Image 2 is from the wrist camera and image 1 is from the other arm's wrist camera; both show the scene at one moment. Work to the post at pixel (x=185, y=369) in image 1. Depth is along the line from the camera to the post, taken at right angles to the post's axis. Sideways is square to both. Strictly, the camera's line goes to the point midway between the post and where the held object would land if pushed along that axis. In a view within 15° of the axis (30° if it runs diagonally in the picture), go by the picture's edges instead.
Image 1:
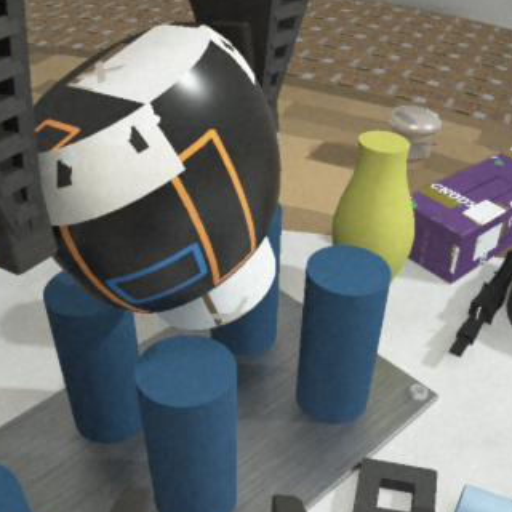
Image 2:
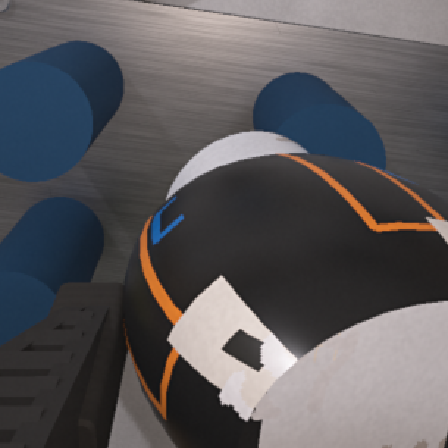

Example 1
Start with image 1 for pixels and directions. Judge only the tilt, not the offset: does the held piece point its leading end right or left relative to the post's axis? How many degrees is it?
17.7 degrees right

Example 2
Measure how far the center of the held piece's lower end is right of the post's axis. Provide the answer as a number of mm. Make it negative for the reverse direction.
7.6

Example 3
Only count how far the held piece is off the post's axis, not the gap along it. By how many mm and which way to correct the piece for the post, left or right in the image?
7.6 mm left

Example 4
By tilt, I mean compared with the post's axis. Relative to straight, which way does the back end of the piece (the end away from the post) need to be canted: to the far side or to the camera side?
Far side

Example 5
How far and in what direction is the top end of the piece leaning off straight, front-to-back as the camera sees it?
7.6° toward the camera

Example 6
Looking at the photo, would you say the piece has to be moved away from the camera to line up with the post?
No
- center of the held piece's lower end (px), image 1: [212, 278]
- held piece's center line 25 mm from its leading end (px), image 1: [175, 203]
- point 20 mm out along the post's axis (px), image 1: [180, 304]
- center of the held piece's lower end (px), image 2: [245, 212]
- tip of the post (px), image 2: [326, 163]
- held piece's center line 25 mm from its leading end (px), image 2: [301, 280]
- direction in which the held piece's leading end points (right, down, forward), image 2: [-0.32, -0.26, 0.91]
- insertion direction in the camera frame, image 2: [-0.02, -0.14, 0.99]
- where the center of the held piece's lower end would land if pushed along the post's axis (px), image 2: [242, 190]
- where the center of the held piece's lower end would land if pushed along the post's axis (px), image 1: [213, 323]

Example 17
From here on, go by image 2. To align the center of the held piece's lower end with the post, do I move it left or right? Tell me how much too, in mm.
18.0 mm right

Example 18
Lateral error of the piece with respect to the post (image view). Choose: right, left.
Left

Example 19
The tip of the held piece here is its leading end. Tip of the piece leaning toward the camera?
Yes

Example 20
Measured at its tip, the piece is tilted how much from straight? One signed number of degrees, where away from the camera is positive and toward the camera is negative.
-13.7°
